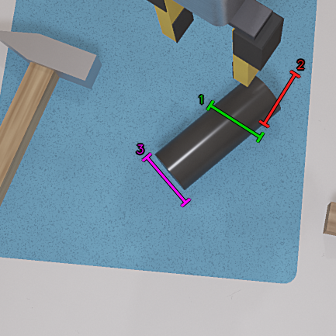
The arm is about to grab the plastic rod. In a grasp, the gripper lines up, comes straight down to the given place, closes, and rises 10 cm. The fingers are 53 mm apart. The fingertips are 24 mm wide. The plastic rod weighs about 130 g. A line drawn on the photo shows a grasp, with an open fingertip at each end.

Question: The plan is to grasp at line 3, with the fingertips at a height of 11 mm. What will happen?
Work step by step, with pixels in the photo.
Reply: Open fingertips: [146, 157] and [185, 202]
Way in: clear.
The fingers overlap it by 29 mm from their tips.
Width at the pads: 40 mm
Once gripped, the pads press on it head-on.
Weight: about 130 g
Center of mass: [218, 131], 54 mm horizontally from the middle of where it's gripped
The pads can hold that.
Answer: It's held firmly, and lifts cleanly.
